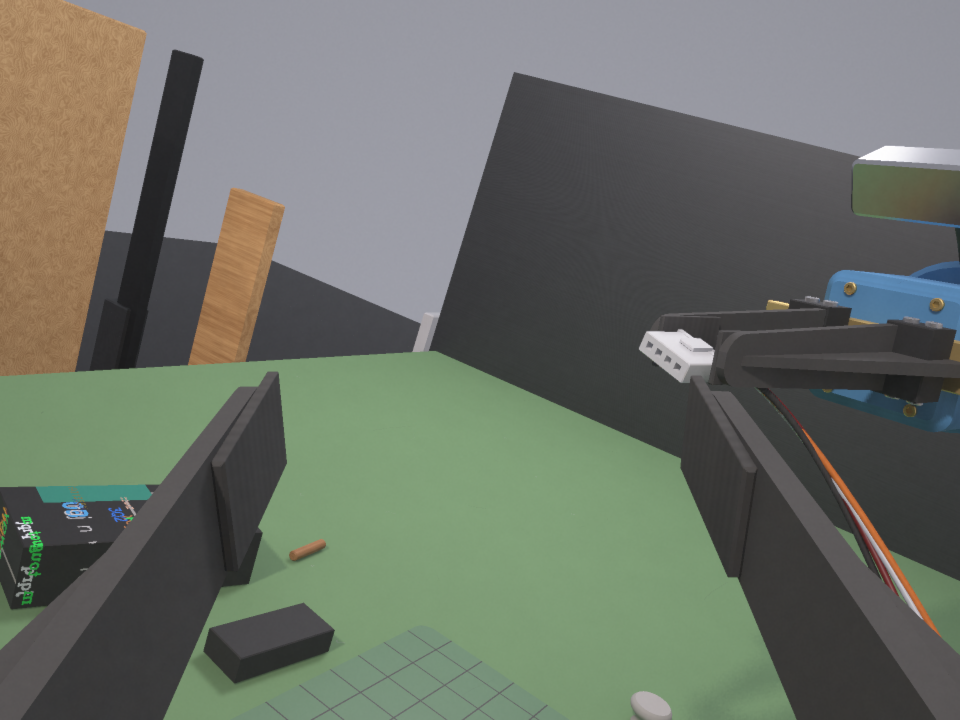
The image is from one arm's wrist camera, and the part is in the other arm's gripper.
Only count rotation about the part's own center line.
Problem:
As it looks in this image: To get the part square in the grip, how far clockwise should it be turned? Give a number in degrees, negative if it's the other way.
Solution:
-17
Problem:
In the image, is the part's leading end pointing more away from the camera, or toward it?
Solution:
toward
